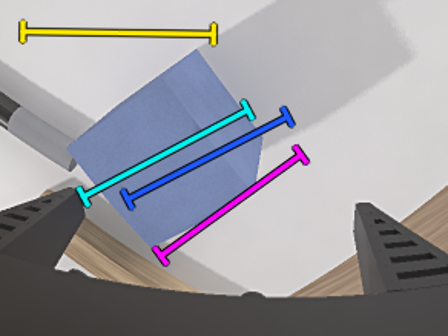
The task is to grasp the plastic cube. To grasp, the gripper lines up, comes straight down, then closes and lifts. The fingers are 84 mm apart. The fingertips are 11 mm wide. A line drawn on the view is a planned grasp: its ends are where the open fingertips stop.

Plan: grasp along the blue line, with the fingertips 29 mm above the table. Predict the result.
It's held firmly, and lifts cleanly.
